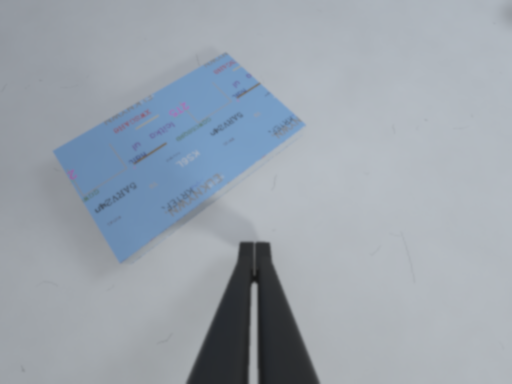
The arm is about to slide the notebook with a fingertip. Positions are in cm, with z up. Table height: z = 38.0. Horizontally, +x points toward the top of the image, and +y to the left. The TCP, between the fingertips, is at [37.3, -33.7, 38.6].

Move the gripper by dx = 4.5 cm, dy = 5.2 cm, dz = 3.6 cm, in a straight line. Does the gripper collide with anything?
No.

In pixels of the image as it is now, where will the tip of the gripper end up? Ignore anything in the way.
[150, 146]

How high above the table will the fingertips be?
4.3 cm
